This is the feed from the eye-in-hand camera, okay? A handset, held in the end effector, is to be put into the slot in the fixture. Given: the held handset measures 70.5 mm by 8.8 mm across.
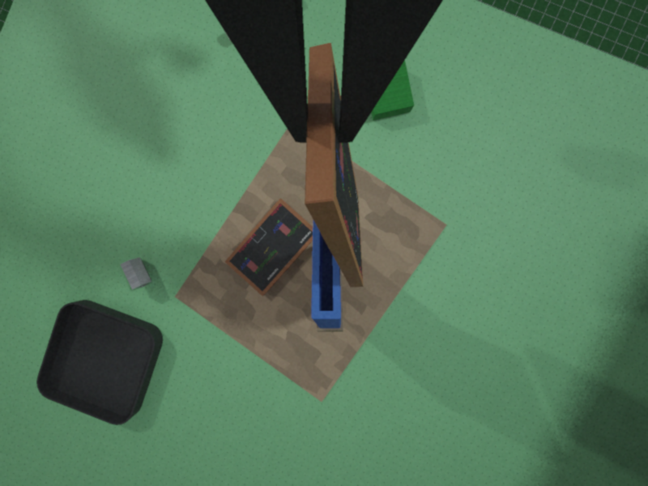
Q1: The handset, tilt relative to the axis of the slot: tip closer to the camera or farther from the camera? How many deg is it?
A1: Farther, 1°
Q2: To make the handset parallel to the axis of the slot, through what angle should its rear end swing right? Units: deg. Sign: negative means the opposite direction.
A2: 9
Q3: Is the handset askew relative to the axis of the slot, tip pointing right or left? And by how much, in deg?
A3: Right, 9°
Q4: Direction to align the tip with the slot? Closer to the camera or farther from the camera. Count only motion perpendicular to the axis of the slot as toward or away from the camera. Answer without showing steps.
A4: Closer
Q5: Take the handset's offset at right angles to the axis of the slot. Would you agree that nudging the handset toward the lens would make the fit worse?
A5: No
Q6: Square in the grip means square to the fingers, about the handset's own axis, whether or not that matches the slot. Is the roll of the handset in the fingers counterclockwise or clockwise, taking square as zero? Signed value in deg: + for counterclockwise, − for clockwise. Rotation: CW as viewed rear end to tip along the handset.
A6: 0
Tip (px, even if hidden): (354, 239)
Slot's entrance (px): (326, 260)
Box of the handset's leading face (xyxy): [347, 197, 362, 286]
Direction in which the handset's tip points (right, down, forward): [0.21, 0.36, 0.91]
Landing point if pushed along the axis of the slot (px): (354, 240)
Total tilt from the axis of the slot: 9°
